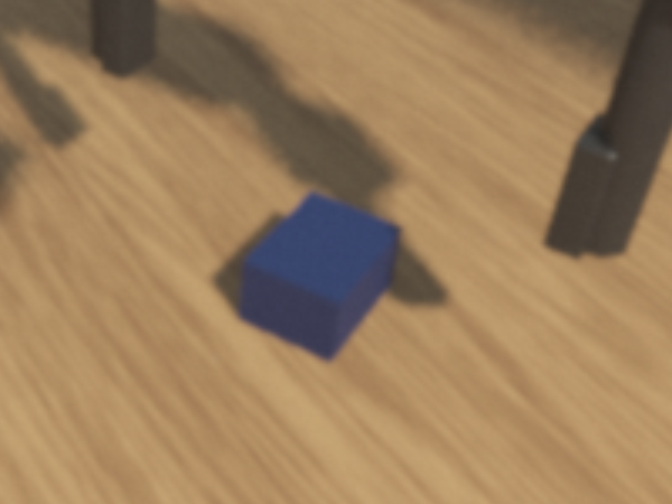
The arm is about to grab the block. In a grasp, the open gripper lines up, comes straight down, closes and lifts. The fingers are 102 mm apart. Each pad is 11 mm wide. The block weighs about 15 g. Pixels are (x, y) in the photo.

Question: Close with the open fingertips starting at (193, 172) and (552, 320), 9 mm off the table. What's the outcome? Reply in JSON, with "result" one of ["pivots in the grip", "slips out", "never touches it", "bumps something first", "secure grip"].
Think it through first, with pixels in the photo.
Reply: Way in: clear.
The fingers overlap it by 10 mm from their tips.
Width at the pads: 25 mm
Once gripped, the pads press on it head-on.
Weight: about 15 g
Center of mass: (320, 273), 16 mm horizontally from the middle of where it's gripped
The pads can hold that.
Answer: {"result": "secure grip"}
